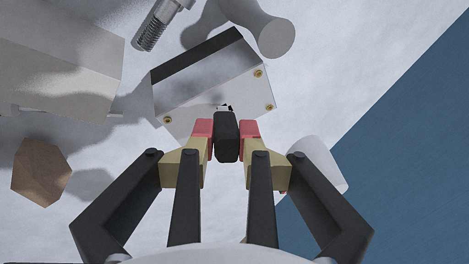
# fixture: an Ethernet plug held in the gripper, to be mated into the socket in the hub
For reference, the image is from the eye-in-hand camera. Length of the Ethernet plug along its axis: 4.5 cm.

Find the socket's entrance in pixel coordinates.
(224, 111)
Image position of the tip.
(222, 114)
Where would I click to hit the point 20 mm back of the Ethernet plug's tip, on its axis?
(224, 128)
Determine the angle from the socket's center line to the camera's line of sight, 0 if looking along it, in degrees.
40.3
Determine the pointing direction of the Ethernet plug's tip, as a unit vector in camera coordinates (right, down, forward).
[-0.09, -0.48, 0.87]
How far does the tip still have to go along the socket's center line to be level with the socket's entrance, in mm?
8.0 mm
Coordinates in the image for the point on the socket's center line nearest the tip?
(227, 118)
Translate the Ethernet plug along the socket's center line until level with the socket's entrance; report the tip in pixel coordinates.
(219, 107)
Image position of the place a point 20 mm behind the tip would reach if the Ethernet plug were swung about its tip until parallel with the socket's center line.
(231, 134)
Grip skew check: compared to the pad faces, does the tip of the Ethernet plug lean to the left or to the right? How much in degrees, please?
4.8° left
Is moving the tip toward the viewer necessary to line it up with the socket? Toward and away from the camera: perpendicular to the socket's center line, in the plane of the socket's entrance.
no
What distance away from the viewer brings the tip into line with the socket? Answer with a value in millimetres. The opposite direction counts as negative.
5.5
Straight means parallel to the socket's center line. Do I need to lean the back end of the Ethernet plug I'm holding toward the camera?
No.
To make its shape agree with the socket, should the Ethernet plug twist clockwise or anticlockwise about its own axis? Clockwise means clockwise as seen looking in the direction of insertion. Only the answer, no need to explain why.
anticlockwise
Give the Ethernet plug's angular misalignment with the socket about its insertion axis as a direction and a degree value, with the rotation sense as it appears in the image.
clockwise 26.0 deg
